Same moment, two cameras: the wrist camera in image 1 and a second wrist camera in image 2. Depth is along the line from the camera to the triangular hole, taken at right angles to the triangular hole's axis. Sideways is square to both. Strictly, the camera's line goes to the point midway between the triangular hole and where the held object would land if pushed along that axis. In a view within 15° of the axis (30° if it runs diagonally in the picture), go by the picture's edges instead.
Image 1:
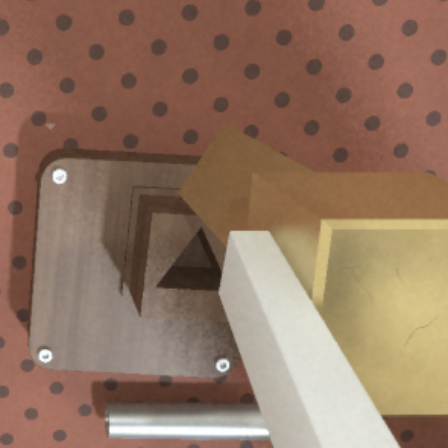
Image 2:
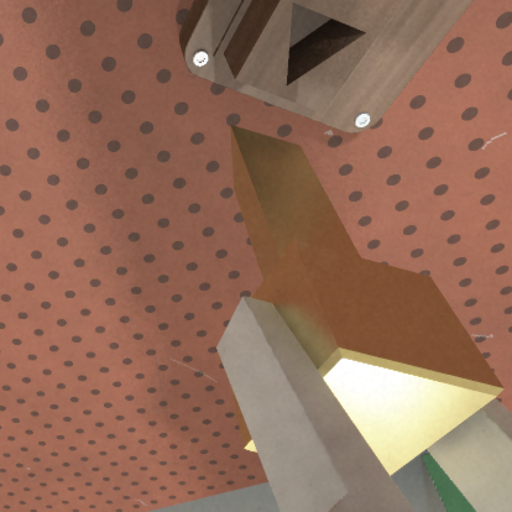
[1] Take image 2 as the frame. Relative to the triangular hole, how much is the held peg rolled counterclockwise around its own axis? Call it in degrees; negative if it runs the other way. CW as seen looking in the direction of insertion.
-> 3

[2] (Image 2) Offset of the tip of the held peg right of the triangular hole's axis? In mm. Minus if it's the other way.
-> -25.5

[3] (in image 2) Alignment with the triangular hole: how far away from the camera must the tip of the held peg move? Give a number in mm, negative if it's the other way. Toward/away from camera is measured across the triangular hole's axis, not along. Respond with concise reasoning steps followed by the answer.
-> Image 2: tip at (253, 152), triangular hole at (314, 41)
Image 1: tip at (219, 169), triangular hole at (195, 269)
Let g be the gap along the axis, d the offset away from image 2's camera, and s the offset to the right in image 2
s ≈ -25.5 mm
In image 2 it looks 12.6 mm out along the axis: 0.45 g + 0.88 d + 0.15 s = 12.6
In image 1 it looks -17.7 mm out along the axis: 0.43 g - 0.86 d + 0.29 s = -17.7
Solving: g = 6.6 mm, d = 15.3 mm
Final answer: -15.3
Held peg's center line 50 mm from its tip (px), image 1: (295, 228)
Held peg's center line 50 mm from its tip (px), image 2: (299, 264)
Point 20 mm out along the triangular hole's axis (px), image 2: (339, 72)
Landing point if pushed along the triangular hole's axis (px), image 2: (249, 141)
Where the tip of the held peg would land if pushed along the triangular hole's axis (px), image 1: (212, 163)

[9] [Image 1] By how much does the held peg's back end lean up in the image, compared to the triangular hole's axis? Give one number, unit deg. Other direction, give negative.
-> 0
